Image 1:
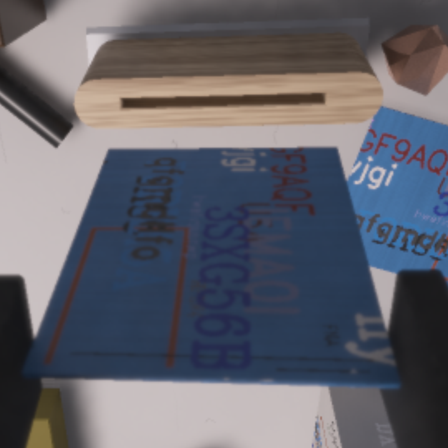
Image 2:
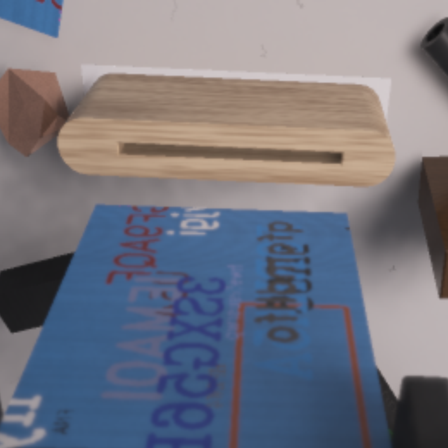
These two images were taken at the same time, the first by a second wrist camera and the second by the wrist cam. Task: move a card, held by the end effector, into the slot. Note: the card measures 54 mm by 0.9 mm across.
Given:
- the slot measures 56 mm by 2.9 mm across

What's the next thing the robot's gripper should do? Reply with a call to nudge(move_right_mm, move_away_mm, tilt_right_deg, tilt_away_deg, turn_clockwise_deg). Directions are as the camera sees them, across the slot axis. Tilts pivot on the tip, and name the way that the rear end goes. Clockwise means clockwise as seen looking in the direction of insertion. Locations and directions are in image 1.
nudge(0.4, 0.0, 1, 0, 0)

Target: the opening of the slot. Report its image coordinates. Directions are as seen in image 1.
(222, 101)

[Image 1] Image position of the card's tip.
(220, 149)

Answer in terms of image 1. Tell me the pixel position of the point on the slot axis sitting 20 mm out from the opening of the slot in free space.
(222, 127)

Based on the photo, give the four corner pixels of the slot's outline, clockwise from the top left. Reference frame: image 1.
(121, 98), (326, 93), (325, 104), (121, 108)

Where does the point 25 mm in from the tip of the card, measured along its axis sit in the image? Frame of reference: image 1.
(217, 195)

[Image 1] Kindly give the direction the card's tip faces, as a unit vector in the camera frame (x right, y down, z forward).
[0.11, -0.56, 0.82]

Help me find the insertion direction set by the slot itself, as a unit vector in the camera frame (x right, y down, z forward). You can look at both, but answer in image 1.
[0.08, -0.56, 0.83]

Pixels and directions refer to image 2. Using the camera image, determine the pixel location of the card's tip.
(222, 210)

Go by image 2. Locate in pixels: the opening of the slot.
(230, 154)

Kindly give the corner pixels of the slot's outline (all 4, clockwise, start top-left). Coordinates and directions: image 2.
(117, 143), (342, 153), (341, 164), (118, 154)

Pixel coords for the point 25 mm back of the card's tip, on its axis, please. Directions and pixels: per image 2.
(215, 263)

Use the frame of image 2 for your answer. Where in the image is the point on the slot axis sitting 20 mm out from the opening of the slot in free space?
(224, 184)

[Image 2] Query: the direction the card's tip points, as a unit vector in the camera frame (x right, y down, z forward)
[0.00, -0.62, 0.78]

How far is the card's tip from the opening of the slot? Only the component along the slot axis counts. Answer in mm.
34 mm

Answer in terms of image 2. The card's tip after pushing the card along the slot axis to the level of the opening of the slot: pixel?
(231, 154)

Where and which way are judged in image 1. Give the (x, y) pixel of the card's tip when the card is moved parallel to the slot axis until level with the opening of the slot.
(221, 101)
